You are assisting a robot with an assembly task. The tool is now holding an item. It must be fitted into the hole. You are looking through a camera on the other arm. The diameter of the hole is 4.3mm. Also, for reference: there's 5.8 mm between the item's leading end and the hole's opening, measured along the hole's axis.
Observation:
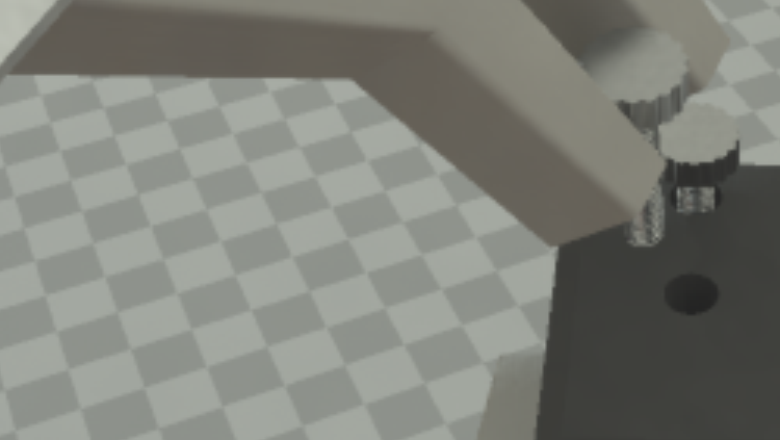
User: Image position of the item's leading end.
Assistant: [644, 232]

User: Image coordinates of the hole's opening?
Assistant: [691, 293]

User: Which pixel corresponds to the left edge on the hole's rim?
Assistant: [663, 295]

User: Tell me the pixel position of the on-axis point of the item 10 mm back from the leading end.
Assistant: [637, 135]

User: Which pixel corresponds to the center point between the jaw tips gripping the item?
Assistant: [641, 141]

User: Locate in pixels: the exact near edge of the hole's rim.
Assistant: [692, 314]

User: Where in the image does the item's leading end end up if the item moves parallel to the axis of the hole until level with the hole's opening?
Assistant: [647, 287]

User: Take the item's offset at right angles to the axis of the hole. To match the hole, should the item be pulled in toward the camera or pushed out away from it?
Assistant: Pulled in

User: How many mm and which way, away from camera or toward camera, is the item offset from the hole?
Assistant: 1 mm away from the camera.
